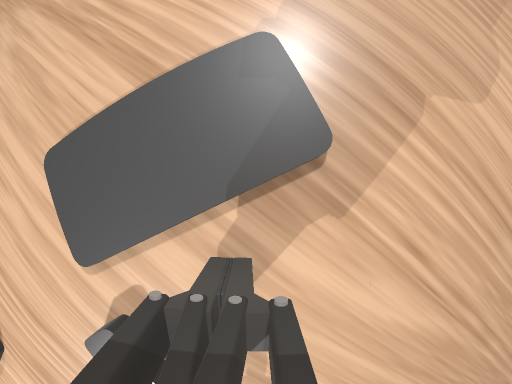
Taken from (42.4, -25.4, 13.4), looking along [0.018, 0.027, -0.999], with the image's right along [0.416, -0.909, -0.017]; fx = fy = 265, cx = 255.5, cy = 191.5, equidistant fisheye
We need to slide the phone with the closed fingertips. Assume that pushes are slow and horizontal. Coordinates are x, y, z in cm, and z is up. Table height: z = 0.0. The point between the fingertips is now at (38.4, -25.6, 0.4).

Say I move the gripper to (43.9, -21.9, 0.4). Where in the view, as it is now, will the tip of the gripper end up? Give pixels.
(209, 143)

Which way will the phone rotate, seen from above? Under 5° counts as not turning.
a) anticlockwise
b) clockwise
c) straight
a

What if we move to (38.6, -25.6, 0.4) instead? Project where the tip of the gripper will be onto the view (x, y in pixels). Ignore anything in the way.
(232, 270)
